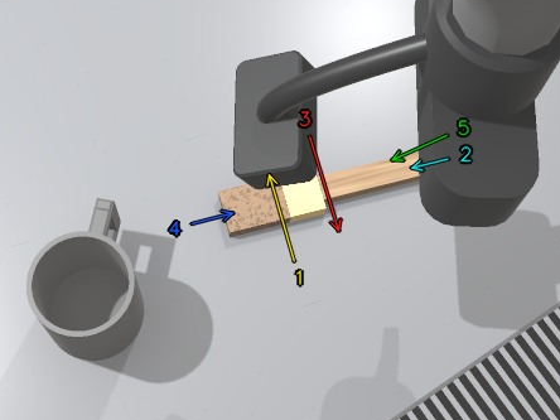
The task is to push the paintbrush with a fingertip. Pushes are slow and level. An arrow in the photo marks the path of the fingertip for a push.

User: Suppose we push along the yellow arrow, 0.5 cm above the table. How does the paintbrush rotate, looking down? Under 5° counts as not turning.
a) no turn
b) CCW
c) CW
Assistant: c
